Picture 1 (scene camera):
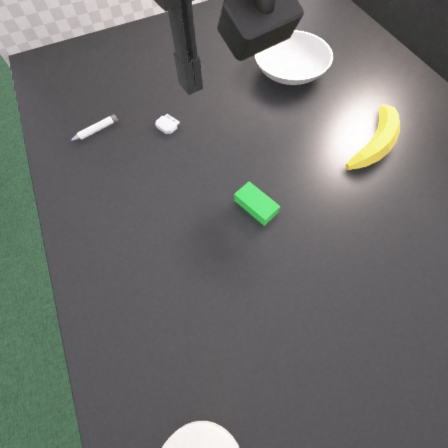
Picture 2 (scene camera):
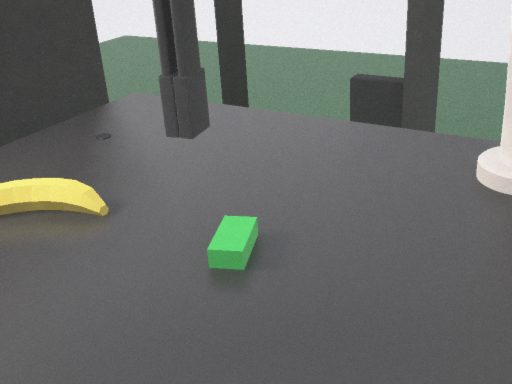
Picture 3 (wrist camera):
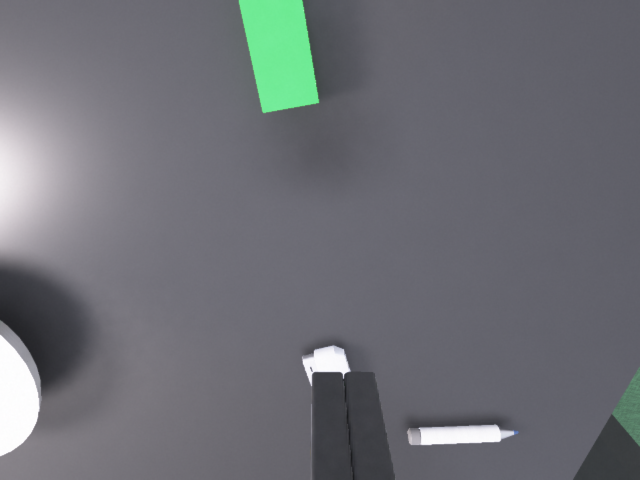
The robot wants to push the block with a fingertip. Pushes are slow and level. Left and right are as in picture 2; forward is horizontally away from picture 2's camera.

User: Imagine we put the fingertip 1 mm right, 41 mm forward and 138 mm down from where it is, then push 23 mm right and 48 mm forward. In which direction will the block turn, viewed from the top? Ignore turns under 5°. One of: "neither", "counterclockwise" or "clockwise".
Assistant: counterclockwise
